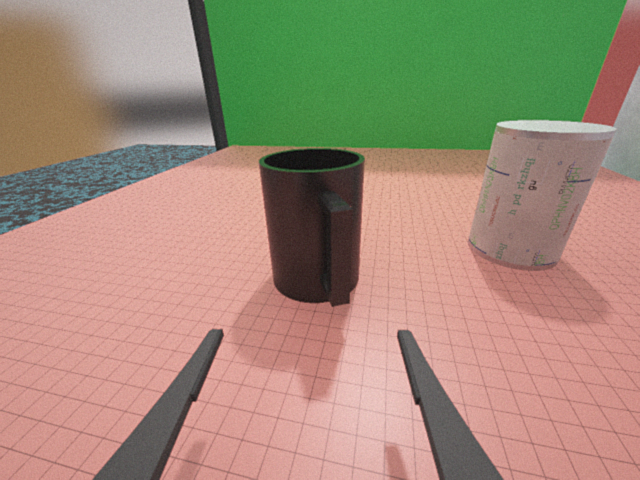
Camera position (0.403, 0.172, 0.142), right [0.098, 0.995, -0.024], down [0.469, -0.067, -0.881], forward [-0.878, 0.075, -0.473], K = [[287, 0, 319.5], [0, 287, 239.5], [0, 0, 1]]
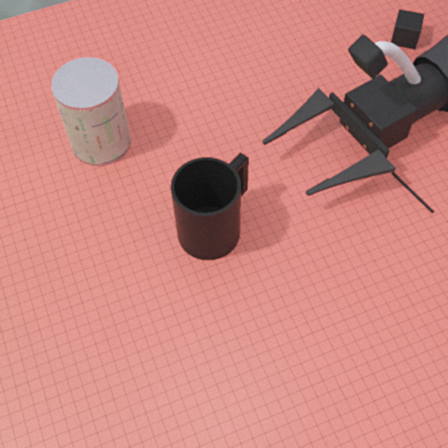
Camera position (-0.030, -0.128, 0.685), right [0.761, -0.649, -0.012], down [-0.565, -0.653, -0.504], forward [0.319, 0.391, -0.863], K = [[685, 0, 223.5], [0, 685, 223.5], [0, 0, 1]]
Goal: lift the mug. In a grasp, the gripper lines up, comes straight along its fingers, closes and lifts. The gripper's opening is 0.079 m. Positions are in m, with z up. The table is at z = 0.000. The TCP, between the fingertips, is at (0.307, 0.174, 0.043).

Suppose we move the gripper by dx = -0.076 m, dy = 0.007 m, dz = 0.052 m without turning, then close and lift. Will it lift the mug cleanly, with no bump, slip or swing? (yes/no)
no

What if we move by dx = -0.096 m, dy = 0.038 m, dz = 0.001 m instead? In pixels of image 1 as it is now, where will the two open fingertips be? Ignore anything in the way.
(298, 232) and (403, 231)

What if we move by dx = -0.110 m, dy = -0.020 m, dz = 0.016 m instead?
(220, 211) and (324, 210)

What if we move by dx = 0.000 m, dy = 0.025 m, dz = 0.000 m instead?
(278, 326) and (450, 327)

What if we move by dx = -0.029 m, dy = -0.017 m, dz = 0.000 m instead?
(203, 294) and (348, 294)
